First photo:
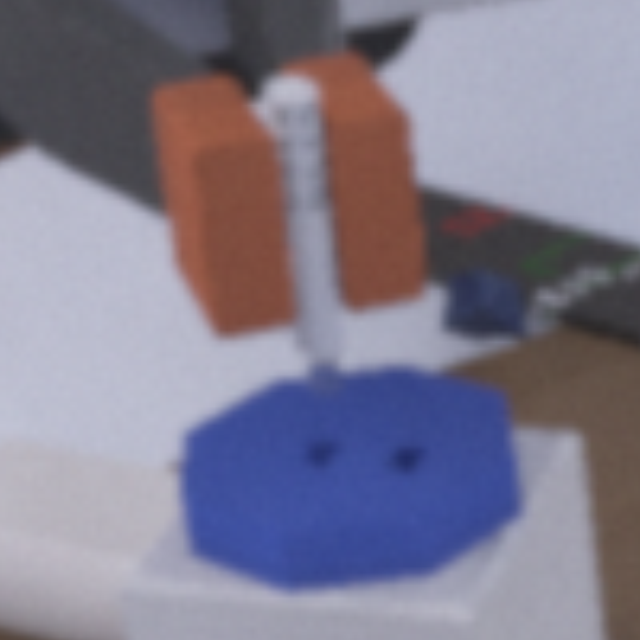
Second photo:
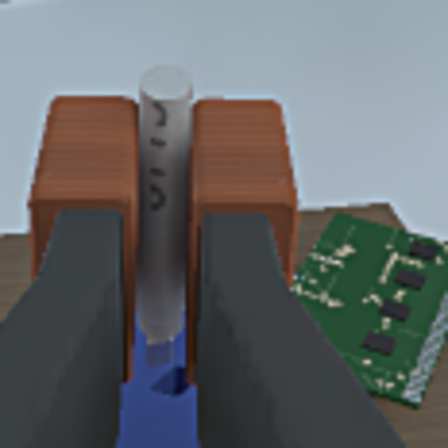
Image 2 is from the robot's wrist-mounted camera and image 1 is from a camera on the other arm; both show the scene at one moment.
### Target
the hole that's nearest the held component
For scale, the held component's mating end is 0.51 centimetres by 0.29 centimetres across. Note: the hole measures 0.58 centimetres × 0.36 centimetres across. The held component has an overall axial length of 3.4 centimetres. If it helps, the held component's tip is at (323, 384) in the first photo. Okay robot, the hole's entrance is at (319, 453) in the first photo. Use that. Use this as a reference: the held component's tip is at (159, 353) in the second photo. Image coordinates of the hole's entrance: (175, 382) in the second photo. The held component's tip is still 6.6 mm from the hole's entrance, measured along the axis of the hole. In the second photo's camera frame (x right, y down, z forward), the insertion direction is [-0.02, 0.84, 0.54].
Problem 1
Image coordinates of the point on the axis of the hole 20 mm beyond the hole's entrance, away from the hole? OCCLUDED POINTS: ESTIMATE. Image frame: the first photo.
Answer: (294, 284)

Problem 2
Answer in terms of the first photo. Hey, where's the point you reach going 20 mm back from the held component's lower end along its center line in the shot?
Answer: (304, 214)

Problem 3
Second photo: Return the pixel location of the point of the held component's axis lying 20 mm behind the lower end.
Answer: (163, 203)

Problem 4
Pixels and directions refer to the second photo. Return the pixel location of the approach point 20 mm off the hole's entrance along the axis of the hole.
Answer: (184, 244)

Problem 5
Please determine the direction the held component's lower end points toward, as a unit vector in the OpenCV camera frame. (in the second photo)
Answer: [0.00, 0.86, 0.52]

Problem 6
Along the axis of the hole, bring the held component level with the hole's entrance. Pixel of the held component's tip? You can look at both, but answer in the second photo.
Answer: (157, 396)

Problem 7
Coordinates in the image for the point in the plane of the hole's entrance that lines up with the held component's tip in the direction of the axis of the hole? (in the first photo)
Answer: (331, 438)

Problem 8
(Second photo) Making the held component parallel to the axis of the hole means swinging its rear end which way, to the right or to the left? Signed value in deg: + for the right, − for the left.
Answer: 1

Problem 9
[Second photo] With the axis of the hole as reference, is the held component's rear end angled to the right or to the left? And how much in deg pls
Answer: left, 1 degree

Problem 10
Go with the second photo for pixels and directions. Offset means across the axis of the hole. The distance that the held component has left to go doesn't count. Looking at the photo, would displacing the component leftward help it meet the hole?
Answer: No

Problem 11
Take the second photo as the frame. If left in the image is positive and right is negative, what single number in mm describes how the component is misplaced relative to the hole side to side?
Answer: +2.0 mm

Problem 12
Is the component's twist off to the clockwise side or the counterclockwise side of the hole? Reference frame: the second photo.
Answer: counterclockwise

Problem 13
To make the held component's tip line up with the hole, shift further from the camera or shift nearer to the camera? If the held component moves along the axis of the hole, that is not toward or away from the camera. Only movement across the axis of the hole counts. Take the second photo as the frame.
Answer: further

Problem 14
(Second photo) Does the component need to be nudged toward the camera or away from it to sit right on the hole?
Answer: Away from it

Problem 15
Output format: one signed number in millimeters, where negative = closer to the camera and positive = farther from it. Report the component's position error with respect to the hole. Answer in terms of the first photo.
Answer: 2.9

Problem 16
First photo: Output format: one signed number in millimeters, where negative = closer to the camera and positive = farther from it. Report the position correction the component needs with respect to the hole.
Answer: -2.9

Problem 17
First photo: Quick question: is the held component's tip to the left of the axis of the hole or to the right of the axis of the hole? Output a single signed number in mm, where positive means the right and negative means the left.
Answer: 1.5

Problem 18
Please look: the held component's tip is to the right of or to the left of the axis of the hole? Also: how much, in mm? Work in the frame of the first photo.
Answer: right, 1.5 mm
